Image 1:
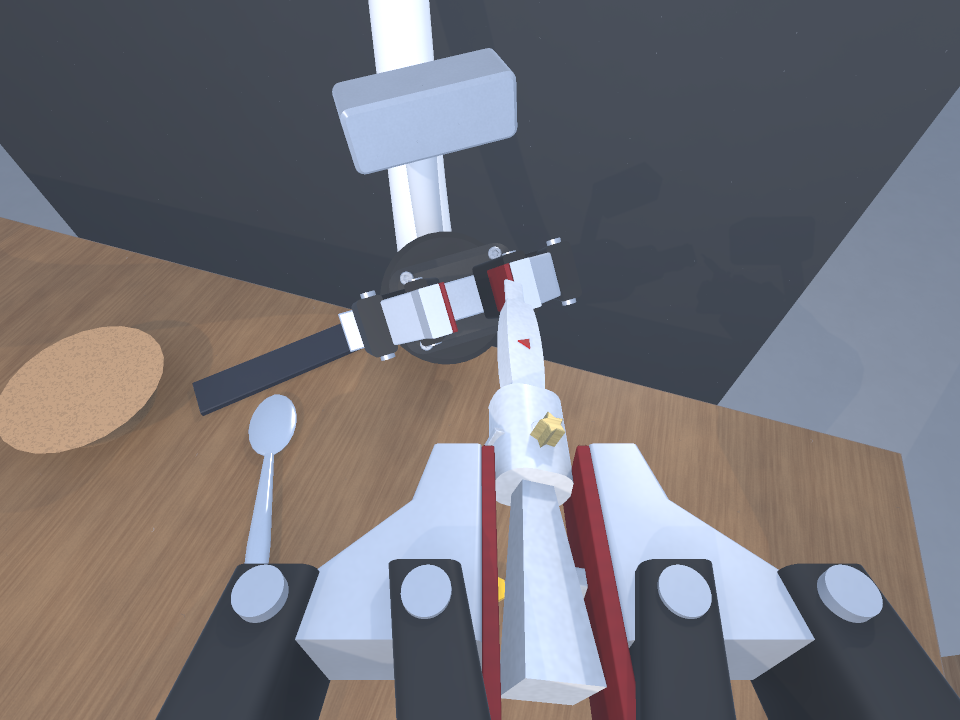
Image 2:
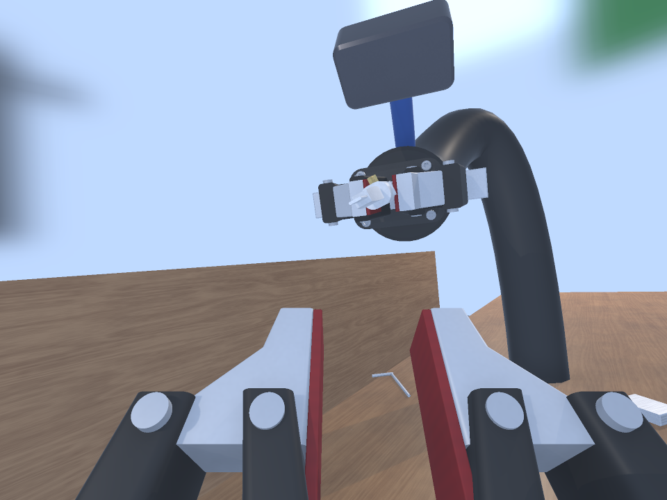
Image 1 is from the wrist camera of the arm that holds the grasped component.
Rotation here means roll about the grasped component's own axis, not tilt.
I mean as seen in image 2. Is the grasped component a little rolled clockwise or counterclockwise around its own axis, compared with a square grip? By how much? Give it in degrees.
19.8 degrees counterclockwise
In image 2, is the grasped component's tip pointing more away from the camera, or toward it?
toward
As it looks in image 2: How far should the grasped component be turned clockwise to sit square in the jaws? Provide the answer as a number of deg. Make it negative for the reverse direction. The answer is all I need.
19.8
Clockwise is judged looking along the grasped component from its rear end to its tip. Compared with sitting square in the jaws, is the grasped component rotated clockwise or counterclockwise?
clockwise
